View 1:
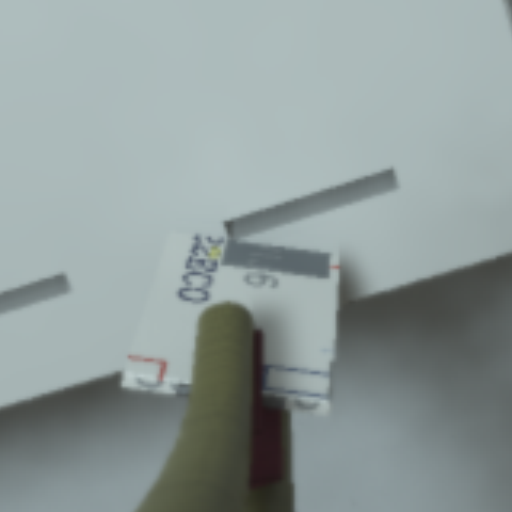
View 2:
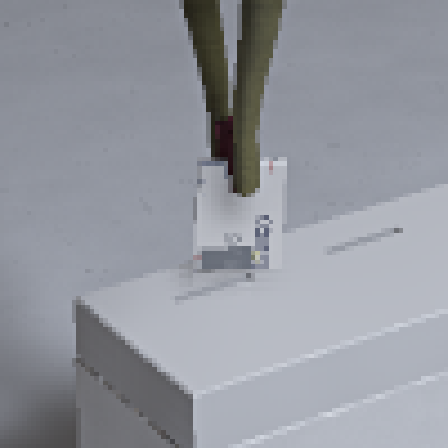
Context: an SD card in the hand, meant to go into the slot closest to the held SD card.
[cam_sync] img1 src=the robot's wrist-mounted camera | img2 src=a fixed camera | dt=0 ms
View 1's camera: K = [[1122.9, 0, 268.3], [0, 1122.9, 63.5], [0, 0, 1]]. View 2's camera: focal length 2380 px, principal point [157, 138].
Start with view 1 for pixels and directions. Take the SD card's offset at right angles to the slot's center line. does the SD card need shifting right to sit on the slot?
yes
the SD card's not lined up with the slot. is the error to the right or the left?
to the left
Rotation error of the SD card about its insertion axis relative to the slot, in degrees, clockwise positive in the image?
+26
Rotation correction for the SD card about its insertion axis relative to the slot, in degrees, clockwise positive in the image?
-26
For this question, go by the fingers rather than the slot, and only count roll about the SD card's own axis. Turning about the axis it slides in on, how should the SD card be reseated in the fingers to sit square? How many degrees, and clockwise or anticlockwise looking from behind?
26 degrees anticlockwise
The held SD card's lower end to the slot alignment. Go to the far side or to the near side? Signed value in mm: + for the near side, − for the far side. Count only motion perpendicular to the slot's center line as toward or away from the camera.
6.0
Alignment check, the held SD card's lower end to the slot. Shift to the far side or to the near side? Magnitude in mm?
6.0 mm to the near side
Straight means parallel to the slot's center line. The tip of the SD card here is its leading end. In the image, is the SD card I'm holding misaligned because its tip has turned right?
Yes
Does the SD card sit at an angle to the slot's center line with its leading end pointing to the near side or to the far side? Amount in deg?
2° to the near side
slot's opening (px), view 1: [310, 205]
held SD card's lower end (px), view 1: [254, 248]
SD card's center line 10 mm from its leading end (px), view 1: [246, 288]
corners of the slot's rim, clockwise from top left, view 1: [222, 222], [393, 167], [400, 188], [230, 242]
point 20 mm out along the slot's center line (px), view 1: [313, 279]
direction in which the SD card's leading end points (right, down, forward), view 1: [0.09, -0.37, 0.93]
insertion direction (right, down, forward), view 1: [0.02, -0.33, 0.94]
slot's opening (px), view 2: [213, 287]
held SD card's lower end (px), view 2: [237, 268]
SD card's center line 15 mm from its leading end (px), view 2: [239, 218]
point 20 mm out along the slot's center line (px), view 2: [211, 222]
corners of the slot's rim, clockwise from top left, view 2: [170, 297], [249, 273], [255, 277], [177, 302]
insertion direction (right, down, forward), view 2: [0.03, 0.91, 0.42]
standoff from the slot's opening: 1.9 mm
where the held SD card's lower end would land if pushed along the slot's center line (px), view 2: [237, 274]
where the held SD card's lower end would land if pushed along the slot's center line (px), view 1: [254, 242]
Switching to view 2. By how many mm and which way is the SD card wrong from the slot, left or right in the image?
6.6 mm right
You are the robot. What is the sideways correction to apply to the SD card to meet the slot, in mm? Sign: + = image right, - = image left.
-6.6 mm
